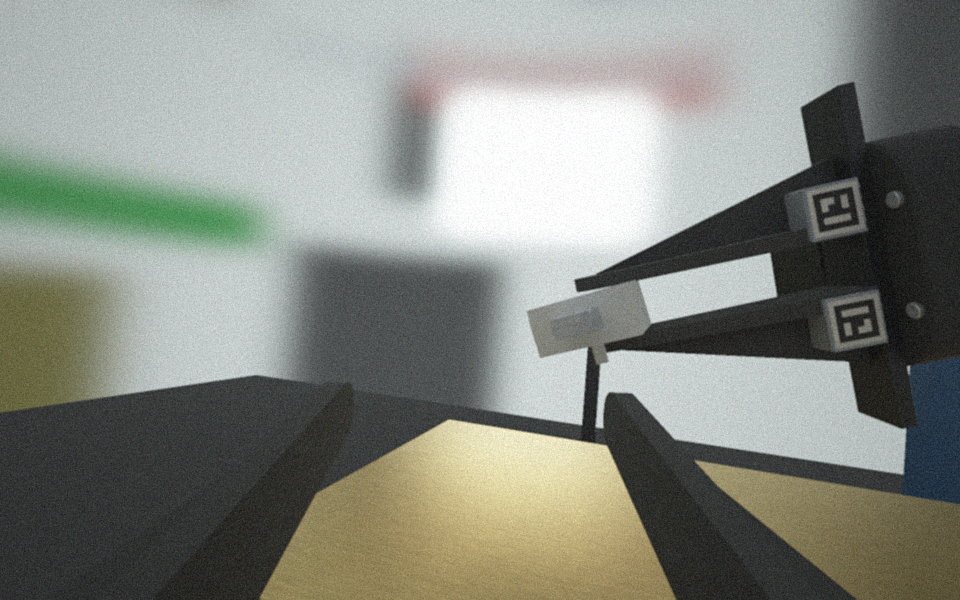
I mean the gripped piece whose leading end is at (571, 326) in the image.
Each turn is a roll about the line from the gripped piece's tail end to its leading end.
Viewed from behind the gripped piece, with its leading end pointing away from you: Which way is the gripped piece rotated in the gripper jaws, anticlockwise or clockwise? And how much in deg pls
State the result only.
5.5° clockwise
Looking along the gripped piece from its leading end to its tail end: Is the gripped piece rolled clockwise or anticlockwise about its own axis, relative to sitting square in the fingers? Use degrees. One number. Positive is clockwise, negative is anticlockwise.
-5.5
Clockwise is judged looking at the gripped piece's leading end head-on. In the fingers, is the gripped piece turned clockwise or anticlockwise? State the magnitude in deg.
5.5° anticlockwise
